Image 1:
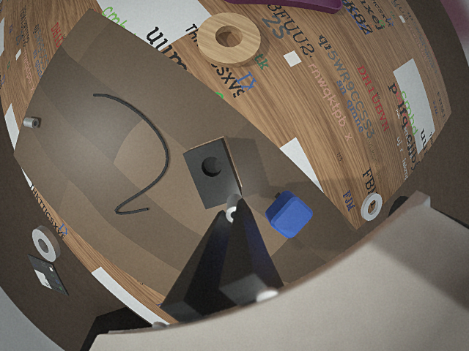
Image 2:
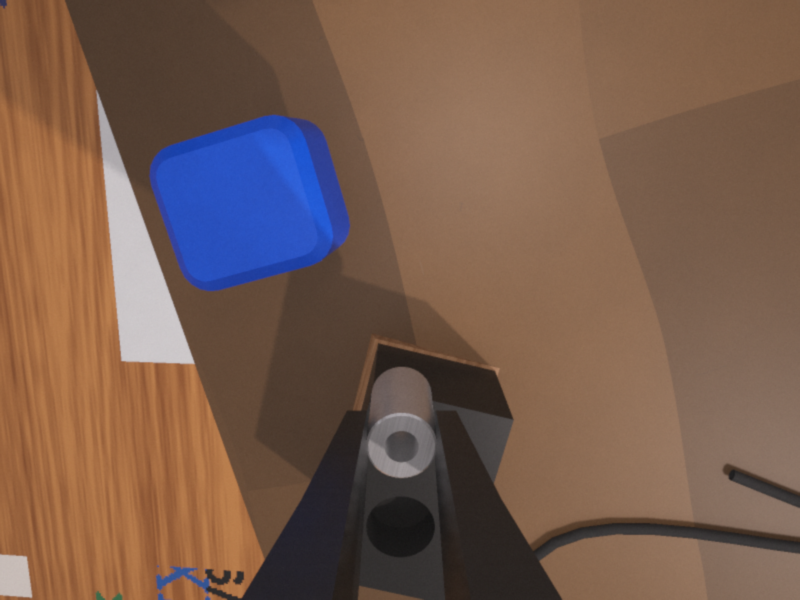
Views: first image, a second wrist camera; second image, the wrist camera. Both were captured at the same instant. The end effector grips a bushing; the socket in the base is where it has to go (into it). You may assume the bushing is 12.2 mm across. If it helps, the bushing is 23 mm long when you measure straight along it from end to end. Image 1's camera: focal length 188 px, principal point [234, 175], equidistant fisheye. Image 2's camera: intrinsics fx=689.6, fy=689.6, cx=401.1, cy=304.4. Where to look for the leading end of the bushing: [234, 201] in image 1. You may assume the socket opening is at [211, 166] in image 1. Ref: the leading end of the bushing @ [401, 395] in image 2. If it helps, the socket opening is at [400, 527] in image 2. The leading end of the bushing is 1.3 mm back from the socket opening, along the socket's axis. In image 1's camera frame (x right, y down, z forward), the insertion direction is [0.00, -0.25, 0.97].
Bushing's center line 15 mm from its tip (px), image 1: [234, 209]
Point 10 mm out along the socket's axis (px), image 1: [209, 170]
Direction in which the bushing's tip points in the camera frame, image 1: [0.00, -0.25, 0.97]
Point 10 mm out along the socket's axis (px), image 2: [400, 555]
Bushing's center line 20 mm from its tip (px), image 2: [401, 438]
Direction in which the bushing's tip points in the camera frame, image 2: [0.00, -0.25, 0.97]
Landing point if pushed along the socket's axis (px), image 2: [401, 392]
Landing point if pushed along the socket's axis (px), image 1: [234, 200]

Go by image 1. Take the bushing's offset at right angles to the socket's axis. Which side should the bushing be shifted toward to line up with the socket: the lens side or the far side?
the lens side

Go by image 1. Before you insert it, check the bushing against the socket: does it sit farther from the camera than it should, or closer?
Farther

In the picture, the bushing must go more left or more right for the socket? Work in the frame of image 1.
More left

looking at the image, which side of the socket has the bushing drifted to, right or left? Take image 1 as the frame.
right

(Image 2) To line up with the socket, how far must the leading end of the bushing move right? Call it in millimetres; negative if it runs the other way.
-0.2
